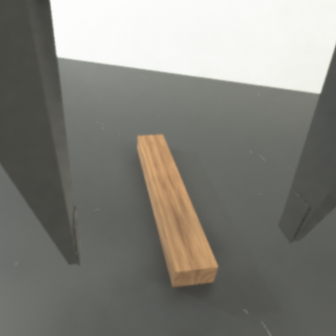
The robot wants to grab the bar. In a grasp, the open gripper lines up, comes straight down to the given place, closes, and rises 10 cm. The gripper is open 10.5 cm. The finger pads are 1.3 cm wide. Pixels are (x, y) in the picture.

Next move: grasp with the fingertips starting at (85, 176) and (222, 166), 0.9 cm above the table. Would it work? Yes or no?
Yes
